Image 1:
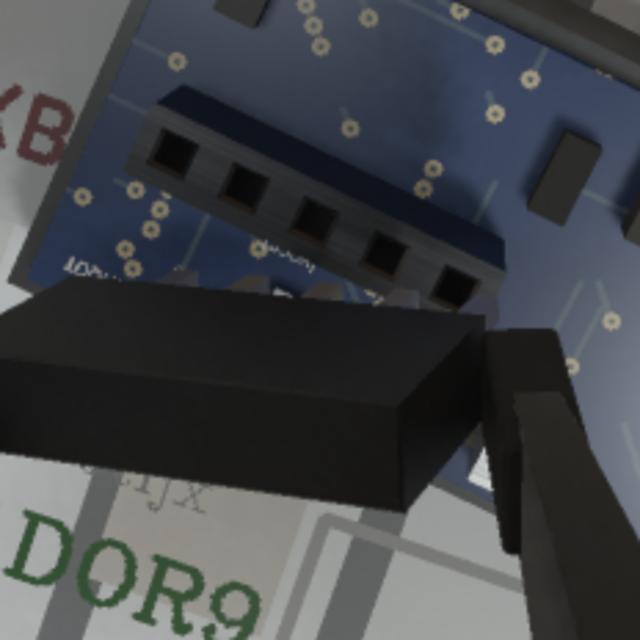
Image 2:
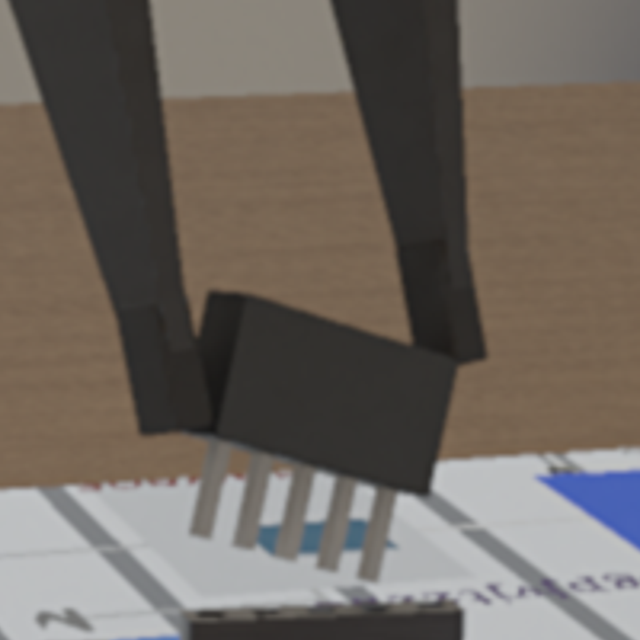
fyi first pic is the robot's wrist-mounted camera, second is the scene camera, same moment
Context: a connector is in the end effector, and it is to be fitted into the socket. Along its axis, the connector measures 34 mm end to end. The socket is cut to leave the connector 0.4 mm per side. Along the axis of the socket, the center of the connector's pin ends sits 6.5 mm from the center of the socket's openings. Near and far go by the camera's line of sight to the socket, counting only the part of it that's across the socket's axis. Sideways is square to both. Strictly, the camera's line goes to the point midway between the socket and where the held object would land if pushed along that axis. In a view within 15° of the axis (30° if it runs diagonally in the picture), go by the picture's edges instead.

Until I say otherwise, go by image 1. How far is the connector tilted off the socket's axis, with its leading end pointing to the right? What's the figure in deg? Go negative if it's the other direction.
15
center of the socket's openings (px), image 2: (322, 609)
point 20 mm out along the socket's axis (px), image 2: (323, 470)
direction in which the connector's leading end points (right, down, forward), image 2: [-0.21, 0.98, 0.03]
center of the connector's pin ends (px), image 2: (284, 560)
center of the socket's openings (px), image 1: (314, 222)
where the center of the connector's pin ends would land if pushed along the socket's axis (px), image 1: (338, 276)
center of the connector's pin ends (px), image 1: (331, 293)
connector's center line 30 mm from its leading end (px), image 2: (329, 353)
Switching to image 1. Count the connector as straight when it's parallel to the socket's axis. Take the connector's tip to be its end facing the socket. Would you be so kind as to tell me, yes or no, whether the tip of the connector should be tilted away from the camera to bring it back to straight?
Yes
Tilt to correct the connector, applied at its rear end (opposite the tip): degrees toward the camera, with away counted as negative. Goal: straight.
10°
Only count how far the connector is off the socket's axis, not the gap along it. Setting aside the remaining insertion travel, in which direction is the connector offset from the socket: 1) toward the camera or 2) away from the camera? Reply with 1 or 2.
2
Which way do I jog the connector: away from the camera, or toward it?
toward
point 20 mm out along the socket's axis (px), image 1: (290, 272)
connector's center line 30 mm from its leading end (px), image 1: (183, 407)
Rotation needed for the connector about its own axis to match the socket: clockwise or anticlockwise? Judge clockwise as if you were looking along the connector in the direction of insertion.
clockwise
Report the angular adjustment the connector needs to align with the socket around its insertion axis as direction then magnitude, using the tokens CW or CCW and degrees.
CW 27
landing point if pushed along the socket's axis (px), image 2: (284, 605)
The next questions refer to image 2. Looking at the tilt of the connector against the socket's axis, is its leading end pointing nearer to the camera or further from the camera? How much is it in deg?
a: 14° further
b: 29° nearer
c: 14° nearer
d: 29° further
c
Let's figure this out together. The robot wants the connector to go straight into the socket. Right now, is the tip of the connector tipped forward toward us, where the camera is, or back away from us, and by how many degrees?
Forward toward us, 14 degrees.
